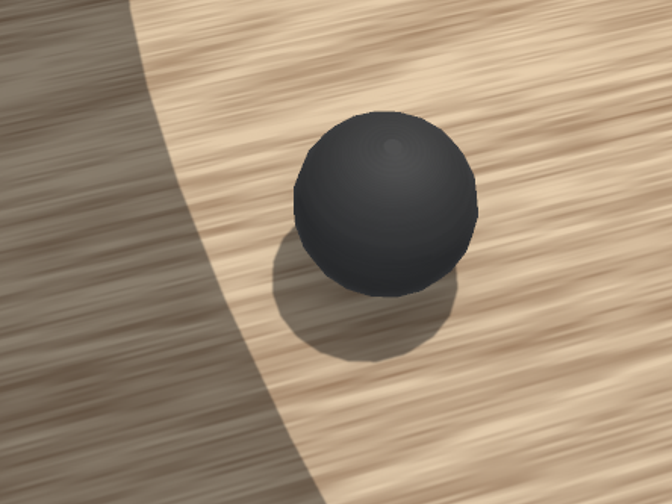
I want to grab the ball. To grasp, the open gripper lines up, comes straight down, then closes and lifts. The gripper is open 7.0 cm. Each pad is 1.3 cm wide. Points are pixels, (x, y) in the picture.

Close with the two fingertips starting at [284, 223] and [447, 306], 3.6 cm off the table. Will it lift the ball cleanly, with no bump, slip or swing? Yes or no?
No
